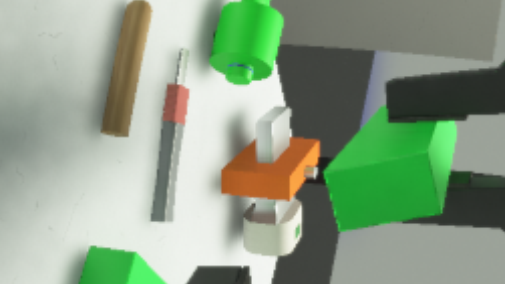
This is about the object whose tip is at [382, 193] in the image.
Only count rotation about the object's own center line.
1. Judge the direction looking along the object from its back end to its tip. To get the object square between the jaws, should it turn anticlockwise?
yes
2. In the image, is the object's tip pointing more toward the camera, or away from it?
toward
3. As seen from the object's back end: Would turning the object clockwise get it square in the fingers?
no
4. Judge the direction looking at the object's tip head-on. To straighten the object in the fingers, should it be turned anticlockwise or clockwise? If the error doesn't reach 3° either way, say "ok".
clockwise
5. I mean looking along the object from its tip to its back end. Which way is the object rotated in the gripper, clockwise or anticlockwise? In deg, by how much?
9° anticlockwise
